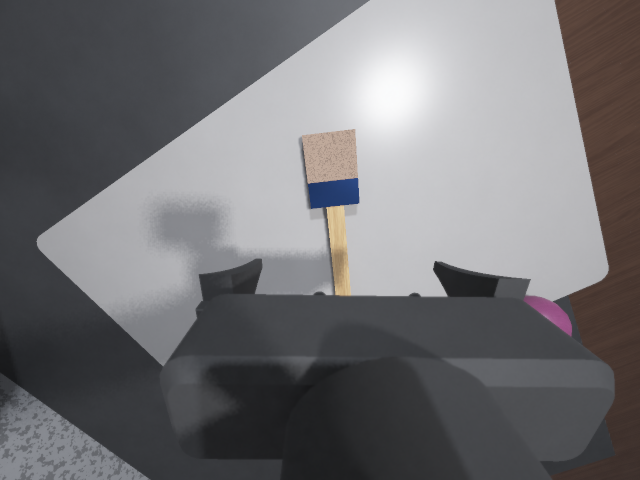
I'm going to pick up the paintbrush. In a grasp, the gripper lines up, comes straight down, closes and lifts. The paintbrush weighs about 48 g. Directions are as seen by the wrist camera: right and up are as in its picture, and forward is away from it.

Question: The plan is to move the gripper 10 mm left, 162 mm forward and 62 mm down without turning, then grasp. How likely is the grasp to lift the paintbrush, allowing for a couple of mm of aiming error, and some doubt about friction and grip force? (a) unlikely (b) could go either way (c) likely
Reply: b
